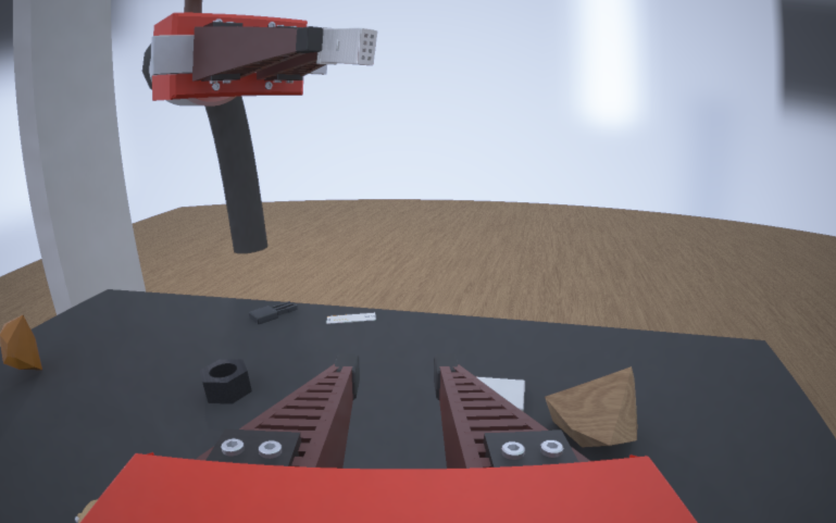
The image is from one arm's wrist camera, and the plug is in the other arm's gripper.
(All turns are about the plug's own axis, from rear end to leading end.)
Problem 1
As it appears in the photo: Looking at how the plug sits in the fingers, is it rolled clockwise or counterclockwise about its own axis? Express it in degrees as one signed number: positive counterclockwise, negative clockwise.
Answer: 0

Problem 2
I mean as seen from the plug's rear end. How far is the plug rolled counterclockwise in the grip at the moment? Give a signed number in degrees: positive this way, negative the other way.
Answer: 0

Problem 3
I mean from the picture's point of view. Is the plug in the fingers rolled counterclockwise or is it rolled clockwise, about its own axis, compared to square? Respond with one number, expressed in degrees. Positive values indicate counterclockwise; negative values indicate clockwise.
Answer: 0
